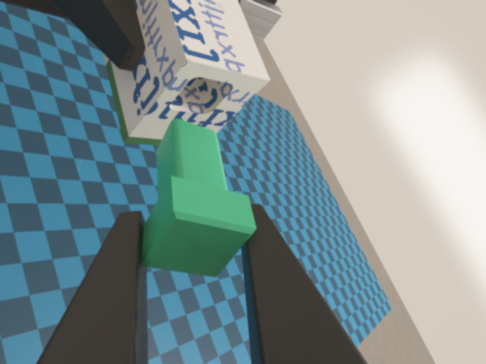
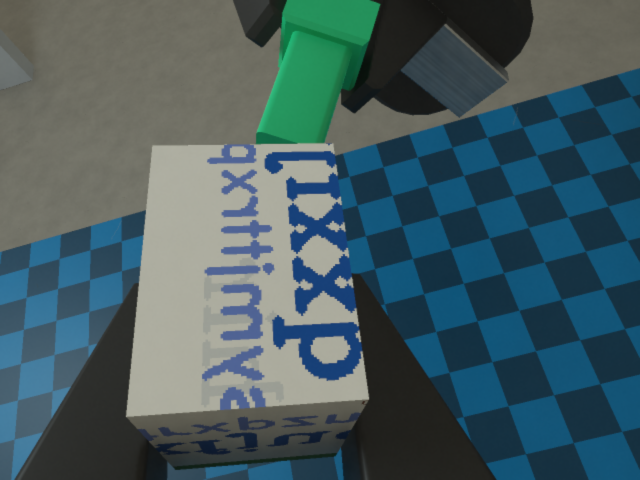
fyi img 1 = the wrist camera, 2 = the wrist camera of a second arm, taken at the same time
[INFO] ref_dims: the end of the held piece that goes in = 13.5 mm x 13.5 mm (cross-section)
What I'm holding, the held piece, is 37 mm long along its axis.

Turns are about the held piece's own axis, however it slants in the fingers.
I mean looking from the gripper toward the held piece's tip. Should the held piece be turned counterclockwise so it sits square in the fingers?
Yes
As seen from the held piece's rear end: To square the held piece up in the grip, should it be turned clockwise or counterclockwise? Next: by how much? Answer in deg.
Counterclockwise, 26°
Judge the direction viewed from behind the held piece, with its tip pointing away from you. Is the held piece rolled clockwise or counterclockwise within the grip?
Clockwise
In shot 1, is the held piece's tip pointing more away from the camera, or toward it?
Away
